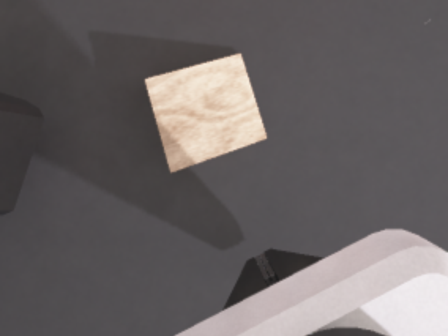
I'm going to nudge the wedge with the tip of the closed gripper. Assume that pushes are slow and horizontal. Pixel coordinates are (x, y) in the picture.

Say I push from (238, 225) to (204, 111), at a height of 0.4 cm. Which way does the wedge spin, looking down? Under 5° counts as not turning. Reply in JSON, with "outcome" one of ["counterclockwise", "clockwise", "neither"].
{"outcome": "counterclockwise"}
